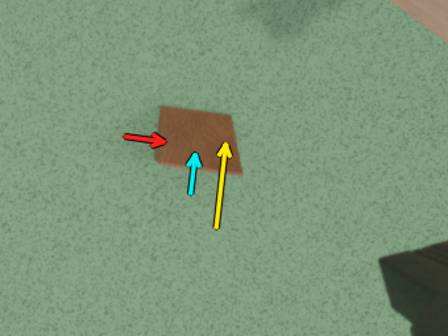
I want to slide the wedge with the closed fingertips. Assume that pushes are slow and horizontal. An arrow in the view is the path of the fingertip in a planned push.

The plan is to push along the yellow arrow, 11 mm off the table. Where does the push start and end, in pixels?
From [216, 227] to [225, 144]

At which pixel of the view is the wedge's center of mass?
[195, 145]

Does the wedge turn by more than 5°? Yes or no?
Yes
